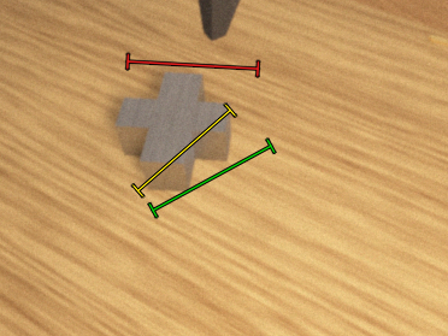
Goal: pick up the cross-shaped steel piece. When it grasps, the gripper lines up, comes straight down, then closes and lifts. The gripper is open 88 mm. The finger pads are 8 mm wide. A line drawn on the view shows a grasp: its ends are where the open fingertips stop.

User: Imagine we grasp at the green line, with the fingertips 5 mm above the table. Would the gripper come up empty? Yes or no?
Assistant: Yes
